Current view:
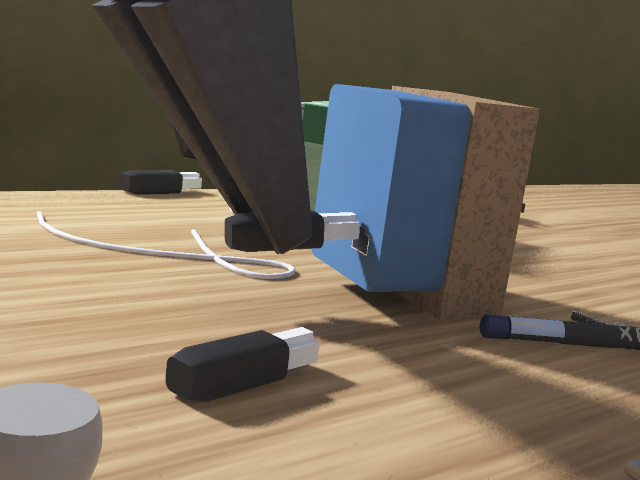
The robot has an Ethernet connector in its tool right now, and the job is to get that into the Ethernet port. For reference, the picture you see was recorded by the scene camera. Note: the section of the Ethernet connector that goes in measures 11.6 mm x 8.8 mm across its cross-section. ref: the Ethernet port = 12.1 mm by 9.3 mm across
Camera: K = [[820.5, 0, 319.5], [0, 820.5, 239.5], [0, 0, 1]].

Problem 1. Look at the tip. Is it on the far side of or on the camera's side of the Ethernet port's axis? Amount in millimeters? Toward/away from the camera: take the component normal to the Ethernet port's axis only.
Far side, 1 mm
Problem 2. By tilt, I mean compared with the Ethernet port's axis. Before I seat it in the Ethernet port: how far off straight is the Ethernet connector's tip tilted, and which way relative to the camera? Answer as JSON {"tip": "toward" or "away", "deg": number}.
{"tip": "toward", "deg": 6.6}
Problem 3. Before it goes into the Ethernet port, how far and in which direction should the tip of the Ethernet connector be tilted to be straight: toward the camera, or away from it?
6.6° away from the camera
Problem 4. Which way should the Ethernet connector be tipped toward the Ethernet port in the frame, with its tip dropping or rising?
dropping
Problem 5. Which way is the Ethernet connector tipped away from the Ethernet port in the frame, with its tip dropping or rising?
rising
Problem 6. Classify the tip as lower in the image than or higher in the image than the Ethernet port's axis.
Higher
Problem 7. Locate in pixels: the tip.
[354, 227]
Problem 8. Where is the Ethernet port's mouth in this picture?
[360, 241]
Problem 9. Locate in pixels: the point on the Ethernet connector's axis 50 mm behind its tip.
[229, 233]
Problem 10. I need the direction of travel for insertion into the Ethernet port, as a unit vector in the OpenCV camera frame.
[0.90, 0.01, 0.44]
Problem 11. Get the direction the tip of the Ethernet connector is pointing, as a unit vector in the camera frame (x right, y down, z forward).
[0.94, -0.05, 0.33]
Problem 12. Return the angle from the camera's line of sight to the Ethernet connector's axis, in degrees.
68.2°
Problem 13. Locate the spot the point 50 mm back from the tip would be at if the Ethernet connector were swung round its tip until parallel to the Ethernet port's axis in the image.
[233, 224]
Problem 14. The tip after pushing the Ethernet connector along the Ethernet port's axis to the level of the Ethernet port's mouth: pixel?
[359, 227]
